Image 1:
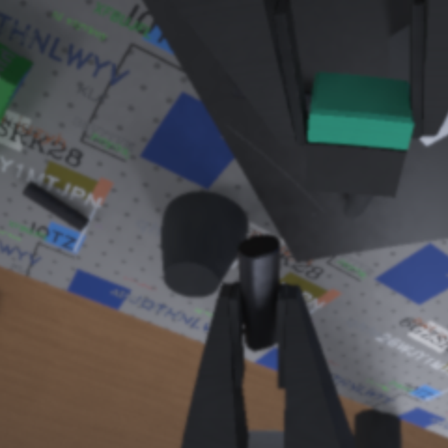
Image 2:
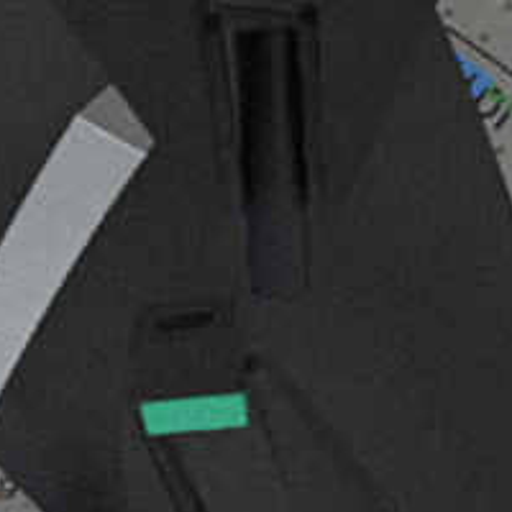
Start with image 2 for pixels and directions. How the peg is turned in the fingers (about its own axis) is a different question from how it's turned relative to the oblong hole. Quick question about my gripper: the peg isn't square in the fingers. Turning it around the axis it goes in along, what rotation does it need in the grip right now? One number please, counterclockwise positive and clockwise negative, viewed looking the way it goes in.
22°

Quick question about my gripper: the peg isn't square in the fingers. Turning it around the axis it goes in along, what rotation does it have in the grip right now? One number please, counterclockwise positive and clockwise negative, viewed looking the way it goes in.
-22°

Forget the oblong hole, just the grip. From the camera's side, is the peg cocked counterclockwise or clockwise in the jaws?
clockwise

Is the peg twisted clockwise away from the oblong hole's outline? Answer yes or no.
Yes

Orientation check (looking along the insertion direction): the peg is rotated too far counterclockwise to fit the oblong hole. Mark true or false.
False

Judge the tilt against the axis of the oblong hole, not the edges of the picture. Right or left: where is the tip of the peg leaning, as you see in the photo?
left

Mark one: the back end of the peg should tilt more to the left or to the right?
left

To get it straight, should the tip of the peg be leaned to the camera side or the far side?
Lean it 2° to the far side.

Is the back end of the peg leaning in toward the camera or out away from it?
away

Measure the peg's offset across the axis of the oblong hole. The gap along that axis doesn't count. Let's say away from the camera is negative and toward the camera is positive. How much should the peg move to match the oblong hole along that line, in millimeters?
-19.6 mm

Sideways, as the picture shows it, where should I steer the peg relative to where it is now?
Further left
